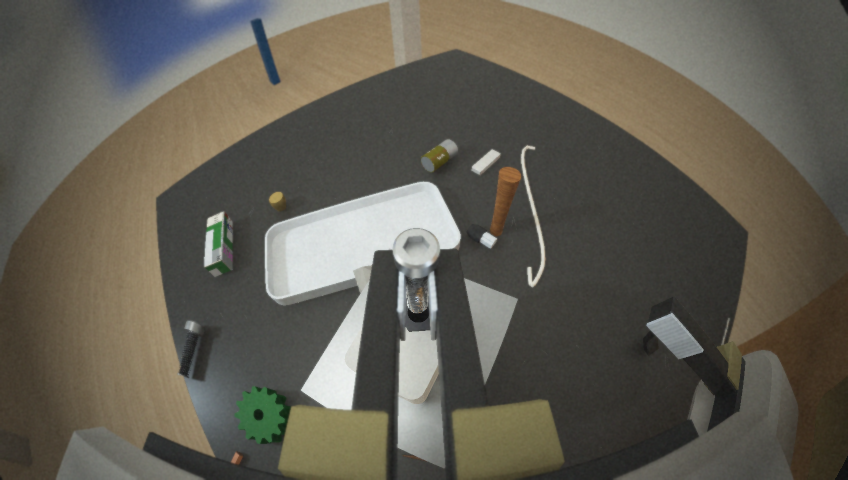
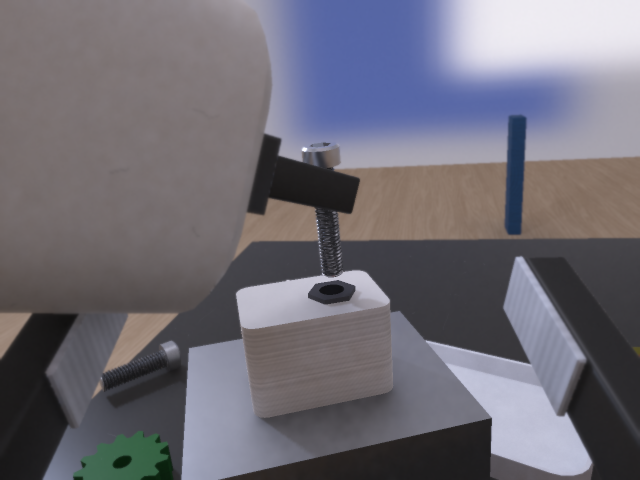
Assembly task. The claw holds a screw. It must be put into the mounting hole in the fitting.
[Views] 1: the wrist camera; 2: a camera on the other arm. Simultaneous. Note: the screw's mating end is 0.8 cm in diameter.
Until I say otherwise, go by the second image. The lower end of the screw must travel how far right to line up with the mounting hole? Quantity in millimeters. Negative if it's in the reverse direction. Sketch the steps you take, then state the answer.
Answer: Tip at [332, 272], mounting hole at [331, 289]
Gap along the axis ≈ 6.1 mm
Pushed straight in, it lands at [333, 288]
Its miss has a component of 2.2 px right
Scale that way ≈ 2.78 px/mm
Offset = 2.2 / 2.78 = 0.8 mm
Final answer: -0.8

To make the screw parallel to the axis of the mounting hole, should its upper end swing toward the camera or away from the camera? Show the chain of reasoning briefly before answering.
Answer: If it were straight, the screw would be seen about 68° from end-on
It's seen about 64° from end-on
Its upper end leans 68 - 64 = 4° toward the camera, so its tip points away from the camera
Final answer: Away

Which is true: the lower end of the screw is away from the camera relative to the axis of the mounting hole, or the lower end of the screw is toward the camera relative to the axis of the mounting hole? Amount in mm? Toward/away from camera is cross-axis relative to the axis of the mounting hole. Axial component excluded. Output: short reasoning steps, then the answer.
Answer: The second image: tip at [332, 272], mounting hole at [331, 289]
The first image: tip at [417, 304], mounting hole at [418, 312]
Let g be the gap along the axis, d the offset away from the second image's camera, and s the offset to the right in the second image
s ≈ 0.8 mm
In the second image it looks 5.9 mm out along the axis: 0.91 g + 0.41 d = 5.9
In the first image it looks 0.0 mm across the axis (right is positive): -0.7 d + 0.72 s = 0.0
Solving: g = 6.1 mm, d = 0.8 mm
Final answer: Away, 0.8 mm
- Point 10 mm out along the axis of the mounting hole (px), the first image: [417, 303]
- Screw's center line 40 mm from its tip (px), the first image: [416, 257]
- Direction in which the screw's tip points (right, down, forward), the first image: [0.00, 0.53, 0.85]
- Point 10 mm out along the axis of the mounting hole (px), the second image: [329, 263]
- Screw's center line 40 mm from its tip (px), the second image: [321, 163]
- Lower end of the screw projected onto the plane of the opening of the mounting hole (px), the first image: [418, 309]

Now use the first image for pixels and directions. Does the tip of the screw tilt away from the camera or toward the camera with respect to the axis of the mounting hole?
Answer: Away
